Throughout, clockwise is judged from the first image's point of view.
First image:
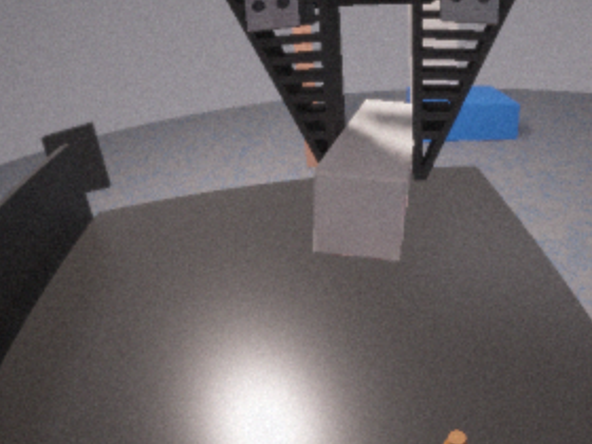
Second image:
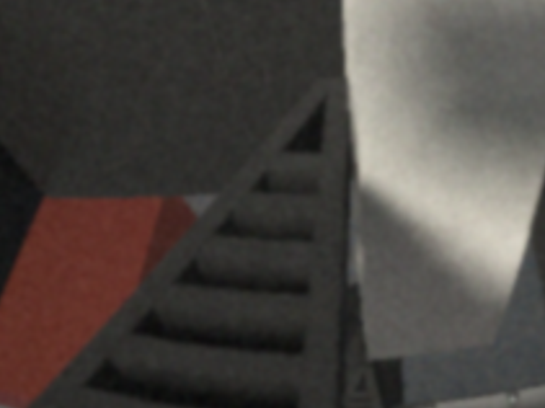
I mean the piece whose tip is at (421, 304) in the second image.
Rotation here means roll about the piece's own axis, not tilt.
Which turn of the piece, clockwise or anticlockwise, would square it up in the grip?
Anticlockwise
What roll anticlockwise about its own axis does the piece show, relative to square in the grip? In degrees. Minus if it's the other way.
-5.7
